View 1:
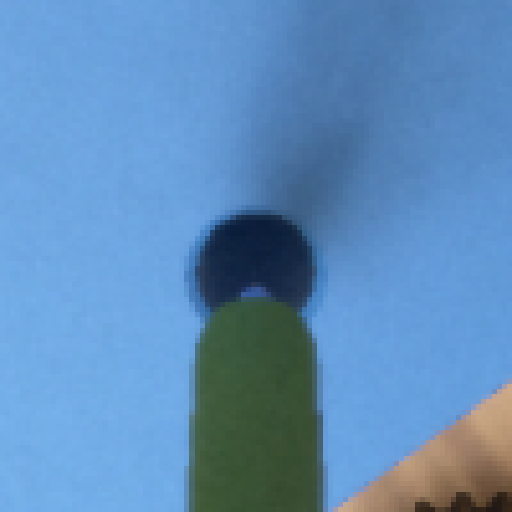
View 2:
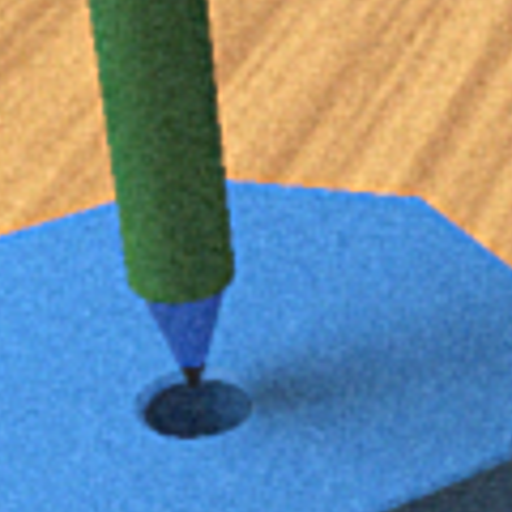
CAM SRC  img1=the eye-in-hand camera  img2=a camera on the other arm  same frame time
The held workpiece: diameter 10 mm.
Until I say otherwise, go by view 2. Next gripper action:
It's lined up and straight, so guide it straight in.
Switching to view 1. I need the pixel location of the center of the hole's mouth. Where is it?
[256, 278]
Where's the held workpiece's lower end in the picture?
[256, 288]
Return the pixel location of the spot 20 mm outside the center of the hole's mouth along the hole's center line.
[256, 394]
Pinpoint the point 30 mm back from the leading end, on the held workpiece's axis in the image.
[256, 475]
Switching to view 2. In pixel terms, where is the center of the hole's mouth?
[196, 401]
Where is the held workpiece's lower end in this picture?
[194, 385]
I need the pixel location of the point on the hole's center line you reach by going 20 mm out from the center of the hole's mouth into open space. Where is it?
[175, 222]
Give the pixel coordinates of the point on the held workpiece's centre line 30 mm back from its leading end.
[160, 103]
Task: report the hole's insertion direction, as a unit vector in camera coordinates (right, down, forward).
[0.00, 0.81, 0.59]
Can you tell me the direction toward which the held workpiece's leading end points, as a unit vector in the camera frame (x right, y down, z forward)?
[0.00, 0.81, 0.59]
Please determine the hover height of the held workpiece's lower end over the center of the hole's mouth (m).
0.0019 m
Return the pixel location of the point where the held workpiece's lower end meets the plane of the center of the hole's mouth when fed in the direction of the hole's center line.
[196, 401]
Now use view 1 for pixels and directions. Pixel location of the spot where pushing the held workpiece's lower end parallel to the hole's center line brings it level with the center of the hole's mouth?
[256, 278]
